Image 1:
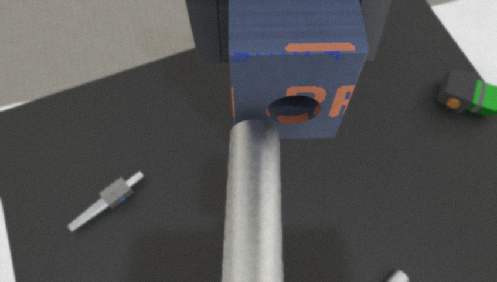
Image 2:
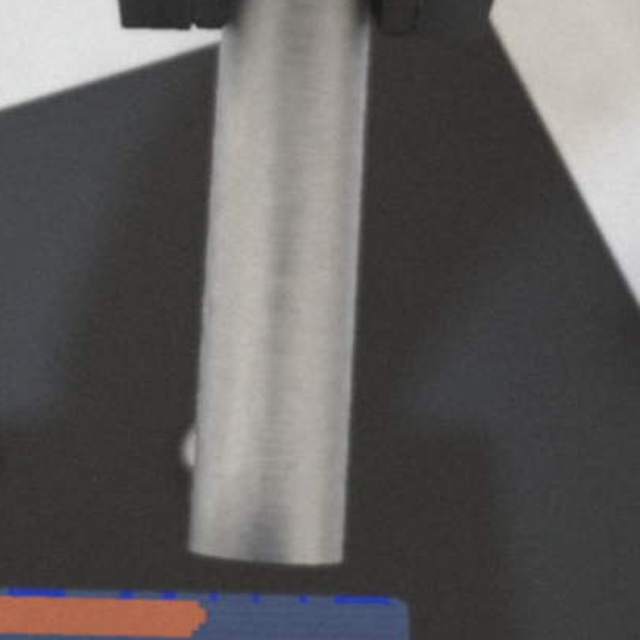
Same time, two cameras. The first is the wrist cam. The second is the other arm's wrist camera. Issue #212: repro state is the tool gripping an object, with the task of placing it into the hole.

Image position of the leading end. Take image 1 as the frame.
(254, 134)
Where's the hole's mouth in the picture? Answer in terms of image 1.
(293, 110)
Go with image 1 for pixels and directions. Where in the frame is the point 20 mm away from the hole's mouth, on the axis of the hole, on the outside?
(301, 200)
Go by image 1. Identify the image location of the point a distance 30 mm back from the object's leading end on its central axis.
(252, 271)
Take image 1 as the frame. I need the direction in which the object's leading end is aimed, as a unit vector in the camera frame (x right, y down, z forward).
[0.02, -0.81, 0.58]
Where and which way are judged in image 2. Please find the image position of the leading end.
(264, 553)
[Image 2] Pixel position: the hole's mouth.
(144, 595)
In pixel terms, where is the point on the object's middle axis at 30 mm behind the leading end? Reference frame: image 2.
(288, 138)
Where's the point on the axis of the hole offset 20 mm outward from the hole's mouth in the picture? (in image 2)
(152, 300)
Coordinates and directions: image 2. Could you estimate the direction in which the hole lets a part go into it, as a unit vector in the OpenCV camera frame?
[-0.02, 0.97, -0.24]
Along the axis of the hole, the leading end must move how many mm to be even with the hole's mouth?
3.1 mm
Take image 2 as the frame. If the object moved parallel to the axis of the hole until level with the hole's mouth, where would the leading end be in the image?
(264, 599)
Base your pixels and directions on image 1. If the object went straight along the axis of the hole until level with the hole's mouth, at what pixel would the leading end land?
(254, 122)
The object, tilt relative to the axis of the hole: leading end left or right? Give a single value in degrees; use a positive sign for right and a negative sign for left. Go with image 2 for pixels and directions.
-2.7
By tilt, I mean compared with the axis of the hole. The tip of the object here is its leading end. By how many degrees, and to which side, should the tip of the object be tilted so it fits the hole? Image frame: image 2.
2.7° to the right
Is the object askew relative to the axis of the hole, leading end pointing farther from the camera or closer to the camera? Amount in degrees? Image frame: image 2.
Farther, 8.4 degrees
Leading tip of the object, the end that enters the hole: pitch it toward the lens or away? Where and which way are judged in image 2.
Toward the lens
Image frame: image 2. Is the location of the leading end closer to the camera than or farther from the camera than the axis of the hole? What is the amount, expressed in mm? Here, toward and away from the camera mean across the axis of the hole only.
Farther, 5.3 mm
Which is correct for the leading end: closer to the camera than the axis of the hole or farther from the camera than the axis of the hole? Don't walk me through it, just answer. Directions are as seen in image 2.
Farther
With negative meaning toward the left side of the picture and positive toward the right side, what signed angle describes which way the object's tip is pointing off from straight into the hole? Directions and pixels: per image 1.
+1.7°
